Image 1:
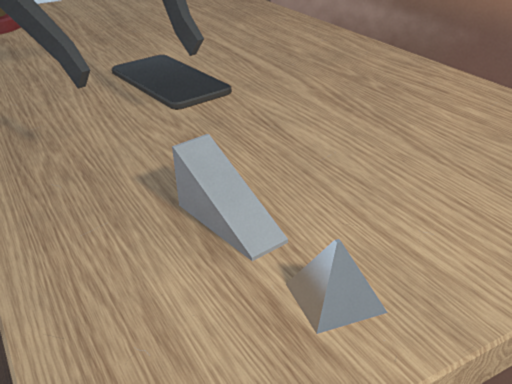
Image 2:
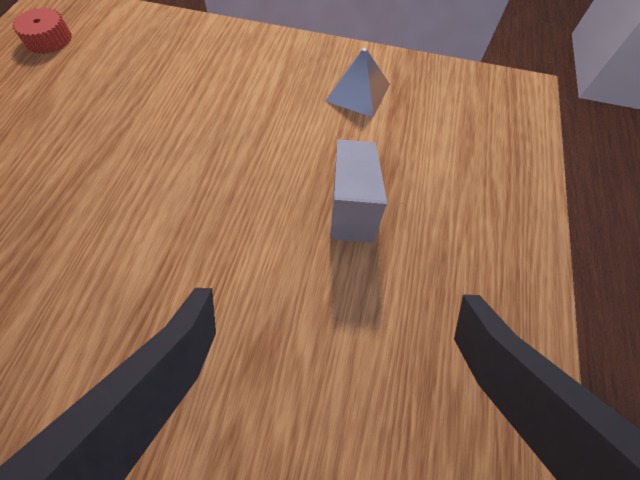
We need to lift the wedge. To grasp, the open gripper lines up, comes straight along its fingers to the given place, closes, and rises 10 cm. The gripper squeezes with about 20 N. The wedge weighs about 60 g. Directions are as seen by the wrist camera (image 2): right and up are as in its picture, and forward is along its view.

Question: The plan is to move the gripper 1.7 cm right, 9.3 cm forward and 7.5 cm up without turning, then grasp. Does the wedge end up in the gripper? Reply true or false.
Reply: true
